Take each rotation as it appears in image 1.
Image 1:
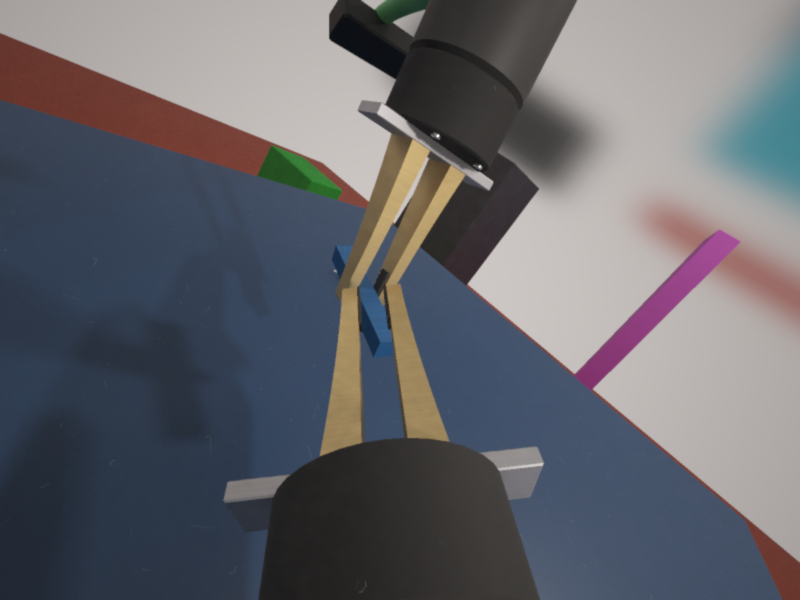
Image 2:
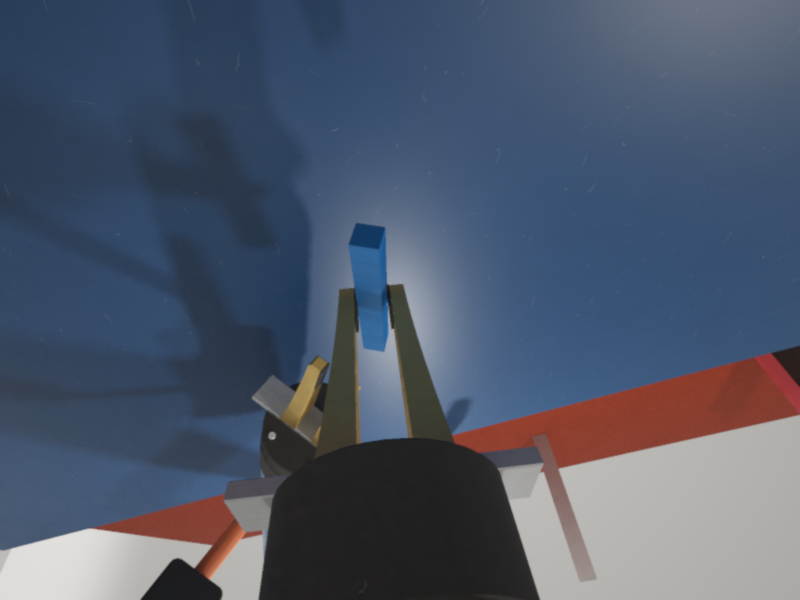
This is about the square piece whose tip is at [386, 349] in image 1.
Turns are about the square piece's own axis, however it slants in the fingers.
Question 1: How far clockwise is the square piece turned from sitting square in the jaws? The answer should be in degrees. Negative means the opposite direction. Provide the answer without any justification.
-17
